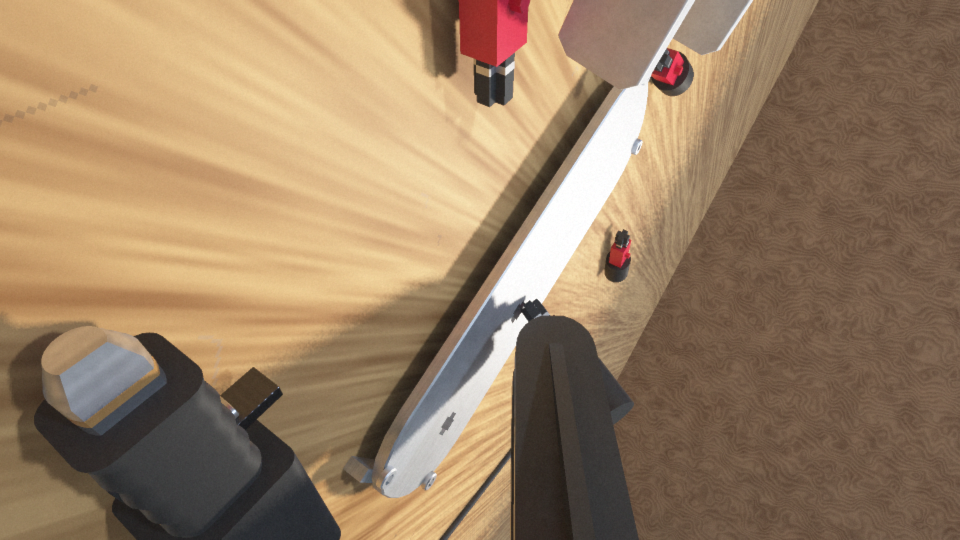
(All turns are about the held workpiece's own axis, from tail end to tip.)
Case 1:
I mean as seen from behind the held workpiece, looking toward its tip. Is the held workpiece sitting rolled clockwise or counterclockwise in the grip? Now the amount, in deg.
Counterclockwise, 28 degrees
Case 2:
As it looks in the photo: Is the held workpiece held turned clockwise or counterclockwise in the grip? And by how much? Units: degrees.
Counterclockwise, 28 degrees
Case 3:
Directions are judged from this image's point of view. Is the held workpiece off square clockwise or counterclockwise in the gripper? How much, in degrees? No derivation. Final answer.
Counterclockwise, 28 degrees
